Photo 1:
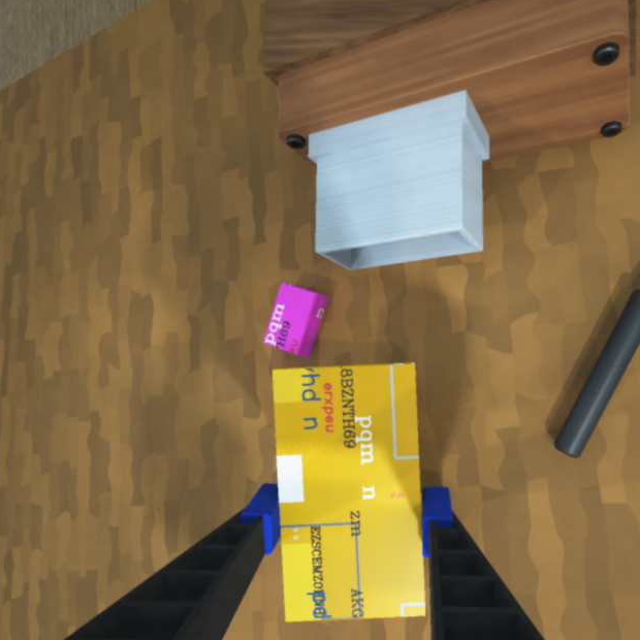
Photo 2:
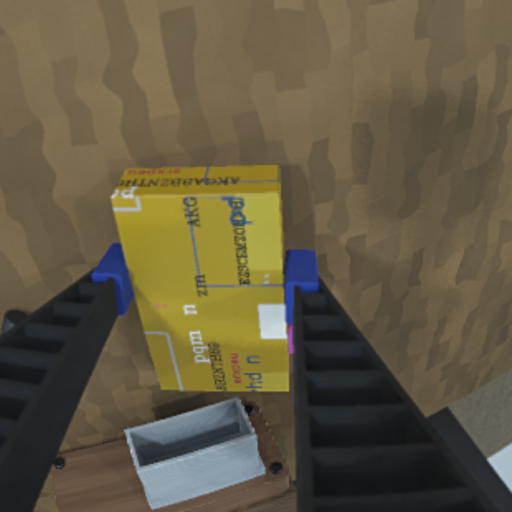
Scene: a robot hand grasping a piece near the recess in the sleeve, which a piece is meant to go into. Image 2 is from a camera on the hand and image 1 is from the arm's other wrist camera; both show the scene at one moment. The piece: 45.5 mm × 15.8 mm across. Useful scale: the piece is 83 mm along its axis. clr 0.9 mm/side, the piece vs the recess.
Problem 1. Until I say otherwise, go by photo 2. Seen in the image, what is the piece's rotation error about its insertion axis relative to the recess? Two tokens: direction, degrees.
clockwise 24
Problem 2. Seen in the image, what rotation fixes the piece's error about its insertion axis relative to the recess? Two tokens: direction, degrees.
anticlockwise 24
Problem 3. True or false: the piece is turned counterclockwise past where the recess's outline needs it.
False
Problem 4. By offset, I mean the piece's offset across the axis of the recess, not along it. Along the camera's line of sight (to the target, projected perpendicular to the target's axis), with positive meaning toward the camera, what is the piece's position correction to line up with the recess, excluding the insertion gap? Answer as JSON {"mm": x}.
{"mm": 2}
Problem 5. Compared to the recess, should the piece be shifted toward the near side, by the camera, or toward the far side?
Toward the near side, 2 mm.
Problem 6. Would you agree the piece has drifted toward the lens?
No
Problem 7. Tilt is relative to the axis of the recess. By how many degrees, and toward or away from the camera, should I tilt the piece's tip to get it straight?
7 degrees, away from the camera.
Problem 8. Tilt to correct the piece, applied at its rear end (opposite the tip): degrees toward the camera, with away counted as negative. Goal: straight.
7°
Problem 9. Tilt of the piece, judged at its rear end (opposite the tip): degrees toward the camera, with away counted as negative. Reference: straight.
-7°
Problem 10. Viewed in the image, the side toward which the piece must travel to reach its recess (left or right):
Left
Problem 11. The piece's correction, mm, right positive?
-19 mm
